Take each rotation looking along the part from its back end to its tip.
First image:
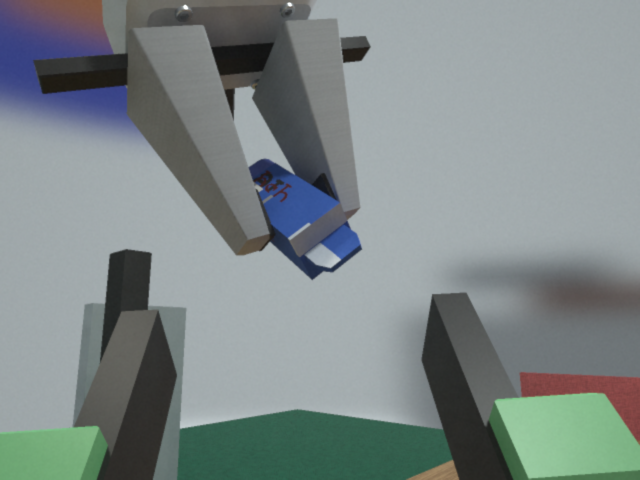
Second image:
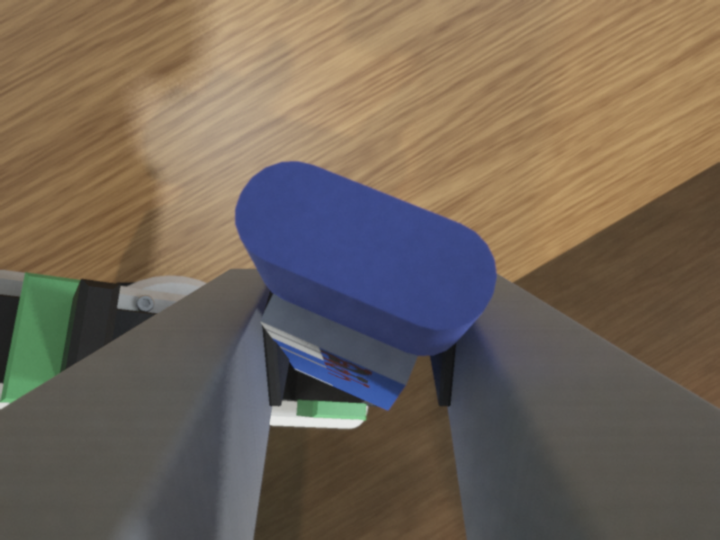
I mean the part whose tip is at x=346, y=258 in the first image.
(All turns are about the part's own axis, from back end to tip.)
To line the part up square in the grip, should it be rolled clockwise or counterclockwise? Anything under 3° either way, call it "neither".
counterclockwise

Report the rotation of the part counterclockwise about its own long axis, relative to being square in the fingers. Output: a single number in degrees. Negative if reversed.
-24
